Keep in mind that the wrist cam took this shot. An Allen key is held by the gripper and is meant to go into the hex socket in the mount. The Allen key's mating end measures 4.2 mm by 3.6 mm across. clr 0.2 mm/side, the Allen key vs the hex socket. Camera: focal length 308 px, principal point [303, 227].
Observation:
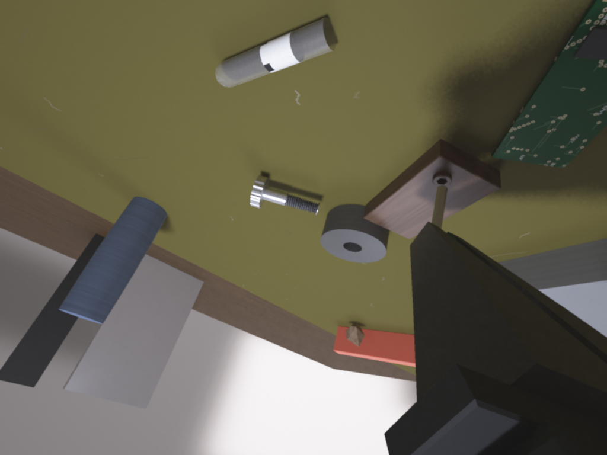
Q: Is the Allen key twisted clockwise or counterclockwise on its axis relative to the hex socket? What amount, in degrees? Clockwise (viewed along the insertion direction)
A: Unclear from this view: probably between 28° clockwise and 9° counterclockwise. I'd look again from closer, or from another side.

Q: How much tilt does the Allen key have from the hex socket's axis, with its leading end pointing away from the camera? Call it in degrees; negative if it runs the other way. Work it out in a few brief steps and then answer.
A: If it were straight, the Allen key would be seen about 50° from end-on
It's seen about 68° from end-on
Its rear end leans 68 - 50 = 18° away from the camera, so its leading end points towards the camera
Final answer: -18
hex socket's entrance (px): [442, 181]
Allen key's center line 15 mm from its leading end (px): [437, 219]
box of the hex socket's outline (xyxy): [436, 178, 447, 184]
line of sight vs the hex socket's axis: 49°
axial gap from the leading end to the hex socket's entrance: 3.6 mm
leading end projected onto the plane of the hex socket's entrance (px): [442, 180]
